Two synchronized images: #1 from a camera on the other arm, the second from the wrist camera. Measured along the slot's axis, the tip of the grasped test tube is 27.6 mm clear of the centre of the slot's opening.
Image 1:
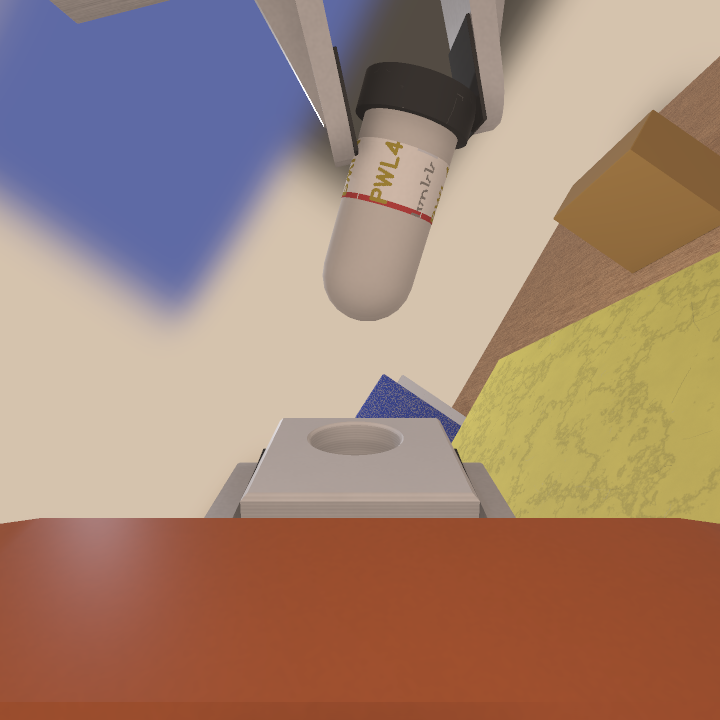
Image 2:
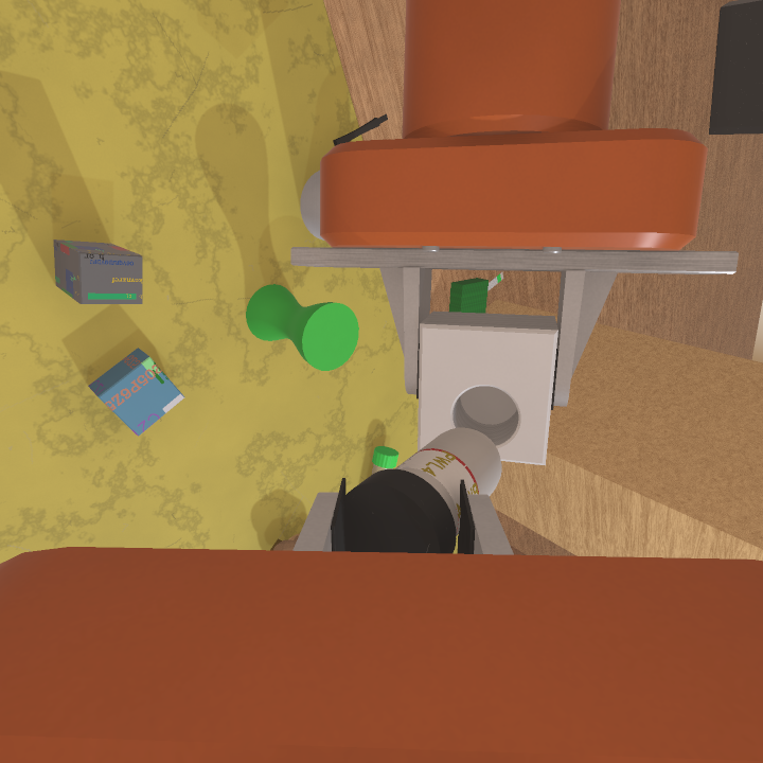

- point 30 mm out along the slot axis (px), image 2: (476, 456)
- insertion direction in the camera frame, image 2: [0.26, -0.28, 0.92]
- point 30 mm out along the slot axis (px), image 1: (355, 307)
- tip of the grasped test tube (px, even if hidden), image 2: (476, 452)
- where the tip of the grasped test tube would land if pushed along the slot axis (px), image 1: (355, 436)
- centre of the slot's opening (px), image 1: (355, 436)
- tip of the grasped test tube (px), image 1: (355, 318)
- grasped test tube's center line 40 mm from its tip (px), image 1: (409, 133)
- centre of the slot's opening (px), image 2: (484, 417)
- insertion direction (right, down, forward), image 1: [0.00, 0.98, 0.20]
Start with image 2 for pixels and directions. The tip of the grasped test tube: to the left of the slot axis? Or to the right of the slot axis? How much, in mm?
left, 0.1 mm
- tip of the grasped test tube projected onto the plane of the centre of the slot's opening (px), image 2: (484, 417)
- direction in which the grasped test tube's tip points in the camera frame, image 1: [-0.28, 0.94, 0.19]
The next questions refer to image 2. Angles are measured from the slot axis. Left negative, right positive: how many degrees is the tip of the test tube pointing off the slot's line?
16°
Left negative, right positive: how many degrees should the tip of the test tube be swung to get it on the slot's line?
-16°
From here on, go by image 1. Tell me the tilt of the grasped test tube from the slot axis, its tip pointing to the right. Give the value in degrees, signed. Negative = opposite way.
-16
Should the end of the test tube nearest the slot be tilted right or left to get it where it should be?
right
